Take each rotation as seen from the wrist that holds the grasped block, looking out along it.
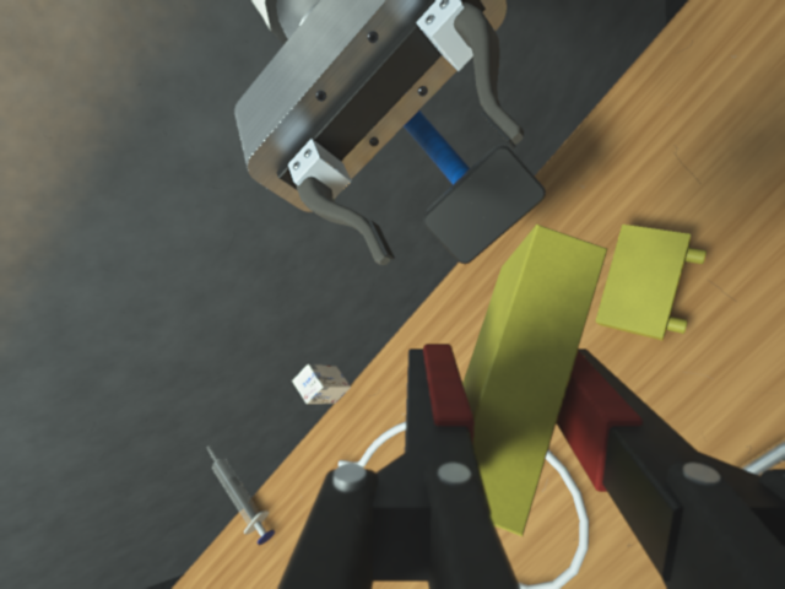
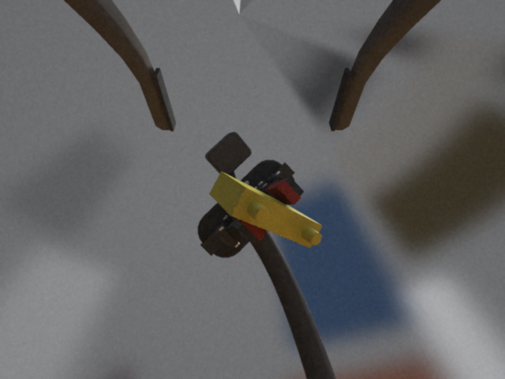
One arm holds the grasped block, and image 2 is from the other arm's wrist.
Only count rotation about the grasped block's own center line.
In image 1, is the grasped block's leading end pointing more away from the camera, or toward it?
Away
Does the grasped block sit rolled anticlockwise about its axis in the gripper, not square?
No
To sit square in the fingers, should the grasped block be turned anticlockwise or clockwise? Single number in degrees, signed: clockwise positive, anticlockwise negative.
-20
